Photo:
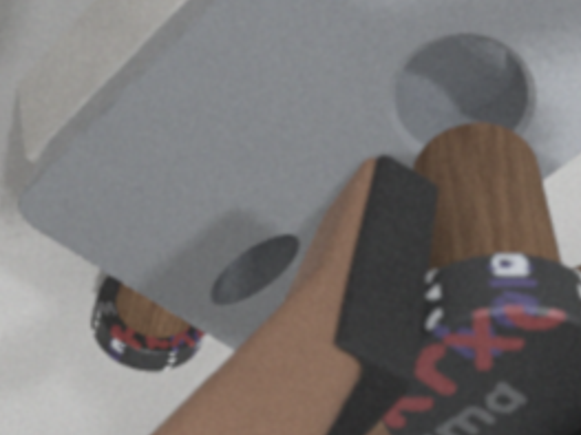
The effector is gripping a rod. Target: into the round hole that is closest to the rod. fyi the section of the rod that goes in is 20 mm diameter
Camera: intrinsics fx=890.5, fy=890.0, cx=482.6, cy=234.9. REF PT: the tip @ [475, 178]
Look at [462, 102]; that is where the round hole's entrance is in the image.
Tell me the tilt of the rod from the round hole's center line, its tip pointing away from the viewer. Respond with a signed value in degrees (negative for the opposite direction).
1
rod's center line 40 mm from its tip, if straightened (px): [501, 369]
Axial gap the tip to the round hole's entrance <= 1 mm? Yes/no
no
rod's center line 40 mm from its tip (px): [501, 367]
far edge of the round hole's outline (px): [469, 157]
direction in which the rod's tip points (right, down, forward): [-0.08, -0.62, 0.78]
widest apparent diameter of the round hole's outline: 134 px
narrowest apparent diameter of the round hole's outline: 117 px
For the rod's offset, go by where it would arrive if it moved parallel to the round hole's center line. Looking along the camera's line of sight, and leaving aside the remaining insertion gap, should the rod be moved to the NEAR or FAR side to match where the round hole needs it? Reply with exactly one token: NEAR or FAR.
NEAR
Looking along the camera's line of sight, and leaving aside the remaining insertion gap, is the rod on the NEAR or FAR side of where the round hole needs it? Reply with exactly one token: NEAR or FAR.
FAR
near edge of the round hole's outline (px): [454, 41]
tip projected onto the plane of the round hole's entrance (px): [467, 120]
